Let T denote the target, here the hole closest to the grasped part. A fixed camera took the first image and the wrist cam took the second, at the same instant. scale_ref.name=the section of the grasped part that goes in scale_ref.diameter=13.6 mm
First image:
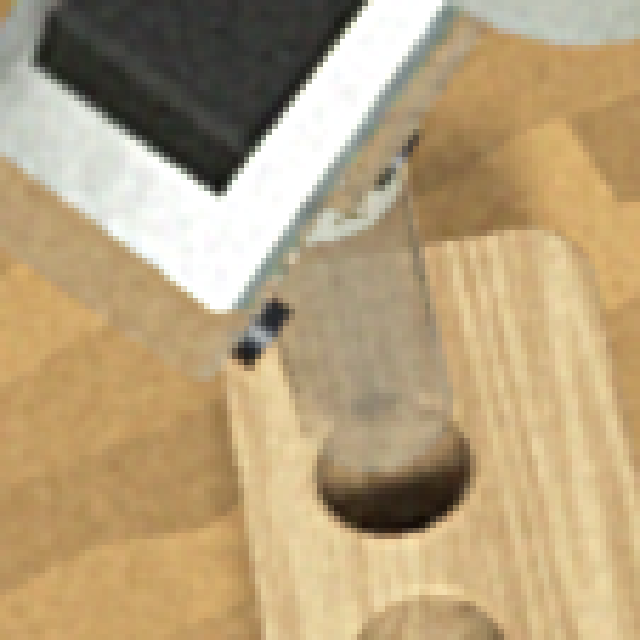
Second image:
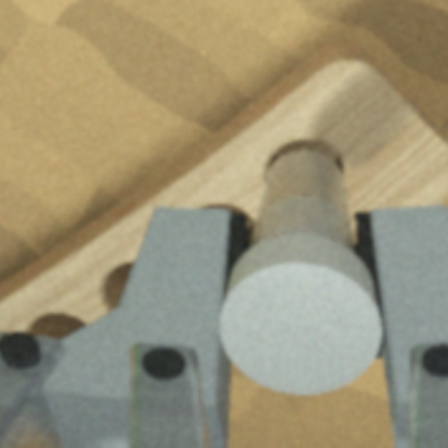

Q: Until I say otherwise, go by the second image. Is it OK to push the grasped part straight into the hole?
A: Yes. It's lined up and straight, so push it straight in.
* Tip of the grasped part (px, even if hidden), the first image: [376, 409]
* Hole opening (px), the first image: [392, 463]
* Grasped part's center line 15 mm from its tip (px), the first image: [351, 311]
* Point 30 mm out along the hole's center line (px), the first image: [343, 267]
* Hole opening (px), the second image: [306, 175]
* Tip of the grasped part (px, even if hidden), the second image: [305, 185]
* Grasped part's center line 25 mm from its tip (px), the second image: [304, 222]
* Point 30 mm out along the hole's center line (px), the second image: [305, 217]
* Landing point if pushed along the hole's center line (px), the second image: [305, 174]
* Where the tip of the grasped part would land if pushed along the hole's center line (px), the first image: [390, 463]
